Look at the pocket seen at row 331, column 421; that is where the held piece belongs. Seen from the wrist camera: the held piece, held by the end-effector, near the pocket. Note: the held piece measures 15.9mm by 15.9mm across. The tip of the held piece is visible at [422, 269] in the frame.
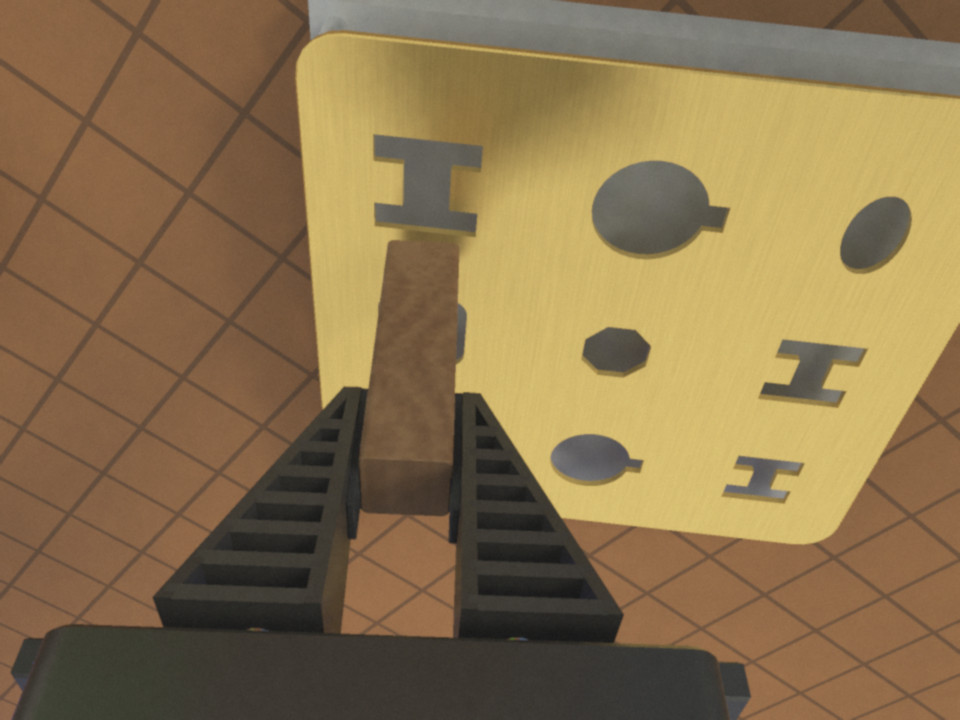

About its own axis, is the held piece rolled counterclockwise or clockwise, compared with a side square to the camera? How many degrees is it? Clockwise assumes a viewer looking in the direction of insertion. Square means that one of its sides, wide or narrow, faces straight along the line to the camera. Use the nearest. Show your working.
Across its tip, its midline runs from [387, 267] to [458, 271]
Square to the camera, that would run from [387, 266] to [458, 272]
So it's rolled about 2° counterclockwise
So: Counterclockwise, 2°

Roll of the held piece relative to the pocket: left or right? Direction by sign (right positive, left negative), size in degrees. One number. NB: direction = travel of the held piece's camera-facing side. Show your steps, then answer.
Across its tip, its midline runs from [387, 267] to [458, 271]
Matched to the pocket, that would run from [387, 267] to [458, 271]
So it's rolled about 0°
So: 0

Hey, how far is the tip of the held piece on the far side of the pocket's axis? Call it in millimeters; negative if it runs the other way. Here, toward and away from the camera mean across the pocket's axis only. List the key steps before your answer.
Tip at [422, 269], pocket at [421, 331]
Gap along the axis ≈ 8.7 mm
Pushed straight in, it lands at [428, 246]
Its miss has a component of 83.6 px to the near side
Scale that way ≈ 3.19 px/mm
Offset = 83.6 / 3.19 = 26.2 mm
So: -26.2

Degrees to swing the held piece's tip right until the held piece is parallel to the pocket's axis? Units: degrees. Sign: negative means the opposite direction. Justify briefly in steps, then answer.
Tip at [422, 269]
50 mm back along its center line: [409, 437]
If it were straight, that would be at [385, 434]
The difference has a component of 23.8 px right
At about 5.48 px/mm, that's 23.8 / 5.48 = 4.3 mm
Its rear end leans asin(4.3 / 50) = 5° that way, so its tip points left
So: +5
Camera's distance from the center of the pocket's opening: 22.0 cm
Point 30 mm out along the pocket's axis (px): [403, 417]
